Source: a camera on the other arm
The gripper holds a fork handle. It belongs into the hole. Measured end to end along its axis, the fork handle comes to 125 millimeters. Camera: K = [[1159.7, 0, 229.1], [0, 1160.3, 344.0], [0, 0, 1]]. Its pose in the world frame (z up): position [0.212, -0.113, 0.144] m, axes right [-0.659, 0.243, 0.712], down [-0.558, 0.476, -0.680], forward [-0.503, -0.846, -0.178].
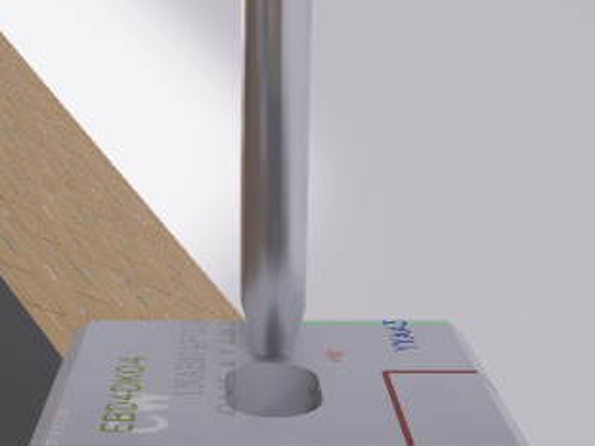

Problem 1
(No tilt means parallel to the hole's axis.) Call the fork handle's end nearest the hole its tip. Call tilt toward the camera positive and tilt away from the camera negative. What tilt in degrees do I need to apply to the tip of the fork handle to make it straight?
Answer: -5.3°
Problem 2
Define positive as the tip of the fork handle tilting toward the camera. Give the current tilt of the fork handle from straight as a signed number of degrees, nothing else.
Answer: 5.3
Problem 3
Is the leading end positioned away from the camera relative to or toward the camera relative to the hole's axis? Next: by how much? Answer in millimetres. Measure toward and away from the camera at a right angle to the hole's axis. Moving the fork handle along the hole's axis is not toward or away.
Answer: away, 8 mm
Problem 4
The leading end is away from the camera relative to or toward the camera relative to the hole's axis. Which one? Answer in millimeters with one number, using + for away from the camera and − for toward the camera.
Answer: 8
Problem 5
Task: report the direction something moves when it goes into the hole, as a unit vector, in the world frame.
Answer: [-0.69, 0.17, -0.70]
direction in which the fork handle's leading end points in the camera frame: [0.00, 0.97, 0.24]
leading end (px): (271, 348)
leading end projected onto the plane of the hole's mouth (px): (271, 352)
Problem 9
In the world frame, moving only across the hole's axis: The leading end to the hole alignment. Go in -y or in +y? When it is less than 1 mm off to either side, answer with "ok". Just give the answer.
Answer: +y
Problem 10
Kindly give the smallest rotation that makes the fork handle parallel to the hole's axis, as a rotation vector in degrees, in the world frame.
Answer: [-3, 1, 4]
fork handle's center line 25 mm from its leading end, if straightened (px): (275, 40)
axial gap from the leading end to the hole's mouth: 0 mm
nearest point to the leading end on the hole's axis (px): (272, 383)
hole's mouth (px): (272, 388)
